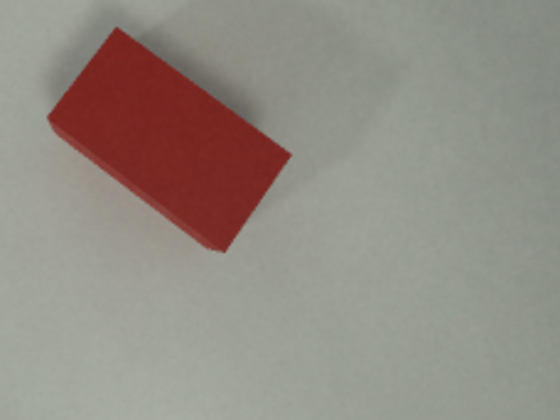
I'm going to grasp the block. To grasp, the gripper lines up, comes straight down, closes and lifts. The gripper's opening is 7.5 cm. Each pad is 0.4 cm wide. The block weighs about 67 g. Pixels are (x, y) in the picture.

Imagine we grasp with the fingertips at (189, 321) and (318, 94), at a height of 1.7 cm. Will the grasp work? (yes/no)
no
